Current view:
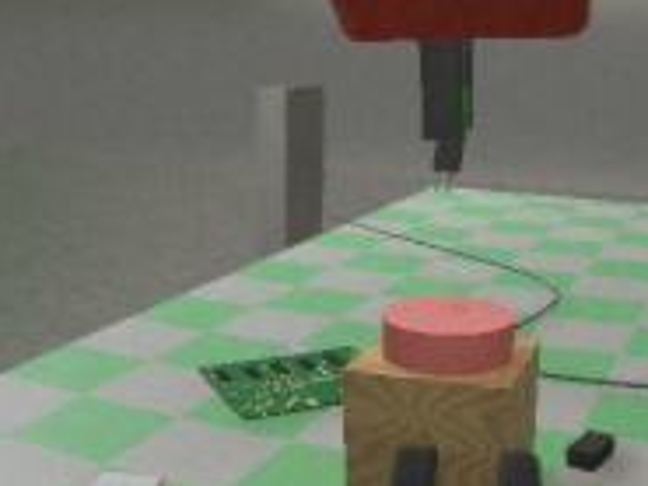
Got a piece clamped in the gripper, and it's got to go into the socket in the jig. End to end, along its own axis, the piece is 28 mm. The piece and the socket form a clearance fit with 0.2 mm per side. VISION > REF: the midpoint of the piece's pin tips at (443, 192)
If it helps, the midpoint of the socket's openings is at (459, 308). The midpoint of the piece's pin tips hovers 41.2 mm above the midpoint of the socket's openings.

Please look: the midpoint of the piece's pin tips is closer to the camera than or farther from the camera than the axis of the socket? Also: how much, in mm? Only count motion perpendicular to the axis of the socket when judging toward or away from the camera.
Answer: Can't tell exactly from this view: probably between 16 mm closer and 2 mm farther. I'd look again from closer, or from another side.

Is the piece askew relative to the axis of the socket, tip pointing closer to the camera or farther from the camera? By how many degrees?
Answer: Can't tell exactly from this view: somewhere between 36° closer and 2° farther. A closer look or another angle would help.

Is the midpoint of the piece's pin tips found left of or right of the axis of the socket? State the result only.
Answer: left

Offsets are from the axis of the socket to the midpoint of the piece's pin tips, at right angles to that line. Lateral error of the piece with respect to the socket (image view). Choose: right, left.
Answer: Left

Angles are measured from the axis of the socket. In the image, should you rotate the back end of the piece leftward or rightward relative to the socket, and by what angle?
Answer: Leftward, 7°

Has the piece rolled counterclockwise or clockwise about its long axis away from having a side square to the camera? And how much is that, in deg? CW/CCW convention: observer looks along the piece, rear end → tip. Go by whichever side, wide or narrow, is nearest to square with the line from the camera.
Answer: Unclear from this view: somewhere between 40° clockwise and 29° counterclockwise. A closer look or another angle would help.

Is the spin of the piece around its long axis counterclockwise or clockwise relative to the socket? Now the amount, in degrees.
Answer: Hard to tell from this view: somewhere between 10° clockwise and 59° counterclockwise. I'd look again from closer, or from another side.
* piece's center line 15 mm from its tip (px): (449, 148)
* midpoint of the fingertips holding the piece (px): (448, 132)
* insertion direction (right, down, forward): [-0.04, 0.98, 0.18]
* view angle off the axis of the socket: 74°
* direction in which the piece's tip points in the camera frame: [-0.15, 0.99, 0.08]
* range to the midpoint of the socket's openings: 34.3 cm
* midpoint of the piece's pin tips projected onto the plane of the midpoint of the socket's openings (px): (440, 308)
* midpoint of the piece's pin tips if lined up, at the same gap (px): (463, 192)
